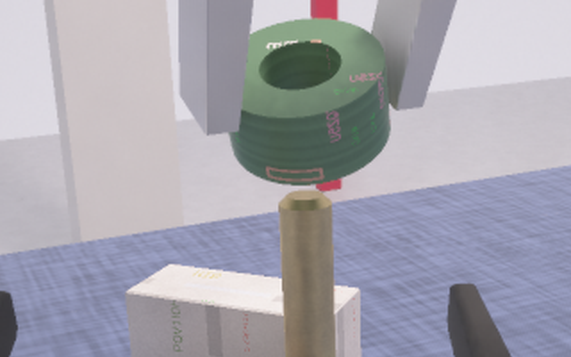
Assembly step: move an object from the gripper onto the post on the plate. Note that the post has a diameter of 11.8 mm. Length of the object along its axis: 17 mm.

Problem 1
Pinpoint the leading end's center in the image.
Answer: (310, 132)

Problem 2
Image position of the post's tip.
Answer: (304, 194)

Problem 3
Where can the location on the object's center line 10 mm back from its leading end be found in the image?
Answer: (304, 94)

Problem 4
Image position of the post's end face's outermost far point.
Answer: (304, 189)

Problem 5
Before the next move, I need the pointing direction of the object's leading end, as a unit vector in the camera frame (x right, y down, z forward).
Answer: [0.11, 0.70, 0.70]

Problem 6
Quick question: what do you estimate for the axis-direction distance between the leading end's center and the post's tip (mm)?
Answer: 13.8

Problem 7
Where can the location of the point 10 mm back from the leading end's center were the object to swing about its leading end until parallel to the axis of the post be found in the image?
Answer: (309, 86)

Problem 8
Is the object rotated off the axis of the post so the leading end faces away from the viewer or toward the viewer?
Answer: Away

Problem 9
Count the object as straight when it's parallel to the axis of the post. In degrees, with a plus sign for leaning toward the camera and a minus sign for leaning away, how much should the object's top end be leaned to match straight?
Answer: -26°

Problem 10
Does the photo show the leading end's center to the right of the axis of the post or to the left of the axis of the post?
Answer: Right

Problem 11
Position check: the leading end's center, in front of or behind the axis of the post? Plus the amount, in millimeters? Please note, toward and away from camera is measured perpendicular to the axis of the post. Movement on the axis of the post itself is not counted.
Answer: 0.6 mm in front
